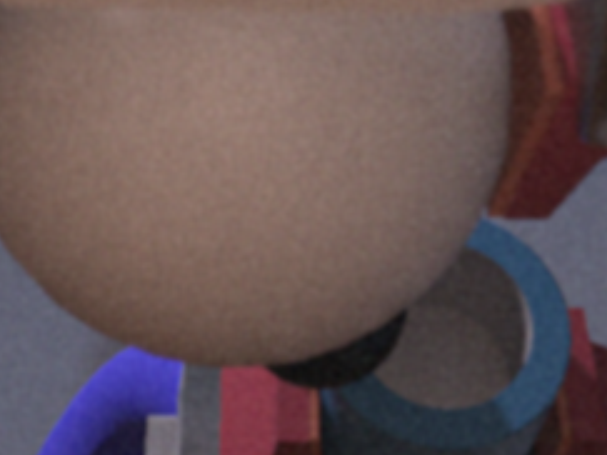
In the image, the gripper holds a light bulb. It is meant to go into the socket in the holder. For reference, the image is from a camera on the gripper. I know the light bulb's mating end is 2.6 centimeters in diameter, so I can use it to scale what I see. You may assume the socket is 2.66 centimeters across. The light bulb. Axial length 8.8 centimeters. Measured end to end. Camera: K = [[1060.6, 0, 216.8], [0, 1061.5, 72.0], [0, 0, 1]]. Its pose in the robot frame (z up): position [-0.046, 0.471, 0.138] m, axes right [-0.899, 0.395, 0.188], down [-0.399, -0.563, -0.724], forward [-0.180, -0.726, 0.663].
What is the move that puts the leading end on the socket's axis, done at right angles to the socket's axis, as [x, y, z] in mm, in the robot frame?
[-15.4, 8.6, 2.3]
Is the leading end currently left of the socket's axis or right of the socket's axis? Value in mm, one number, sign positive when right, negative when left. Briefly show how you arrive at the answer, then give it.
Leading end at (322, 309), socket at (441, 320)
Gap along the axis ≈ 3.9 mm
Pushed straight in, it lands at (323, 319)
Its miss has a component of 117.7 px left
Scale that way ≈ 6.67 px/mm
Offset = 117.7 / 6.67 = 17.6 mm
Answer: -17.6
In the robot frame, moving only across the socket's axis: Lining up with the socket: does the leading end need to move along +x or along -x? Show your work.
Move right ≈ 17.7 mm, along [-0.88, 0.47, 0.02]
Move farther from the camera ≈ 1.9 mm, along [0.09, 0.12, 0.99]
x: 17.7 × -0.88 + 1.9 × 0.09 = -15.4 mm
Answer: -x
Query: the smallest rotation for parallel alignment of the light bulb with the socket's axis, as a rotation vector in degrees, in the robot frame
[1, 1, 8]
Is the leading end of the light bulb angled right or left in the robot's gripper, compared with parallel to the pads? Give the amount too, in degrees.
14 degrees right
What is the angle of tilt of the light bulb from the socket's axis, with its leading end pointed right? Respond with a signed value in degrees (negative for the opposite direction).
8
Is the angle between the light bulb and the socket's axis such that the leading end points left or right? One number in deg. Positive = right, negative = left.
8
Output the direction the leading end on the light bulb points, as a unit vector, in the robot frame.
[-0.58, -0.80, 0.15]
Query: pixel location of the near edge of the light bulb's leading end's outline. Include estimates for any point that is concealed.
(315, 386)
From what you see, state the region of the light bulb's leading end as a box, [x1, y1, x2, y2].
[247, 238, 401, 386]
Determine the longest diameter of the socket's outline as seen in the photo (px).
182
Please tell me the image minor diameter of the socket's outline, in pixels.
164
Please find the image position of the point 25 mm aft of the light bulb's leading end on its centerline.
(292, 234)
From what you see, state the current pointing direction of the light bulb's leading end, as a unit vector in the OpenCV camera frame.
[0.24, 0.57, 0.79]
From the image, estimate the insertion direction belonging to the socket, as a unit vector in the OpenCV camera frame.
[0.10, 0.57, 0.82]
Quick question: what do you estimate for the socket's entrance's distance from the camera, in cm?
16.8 cm
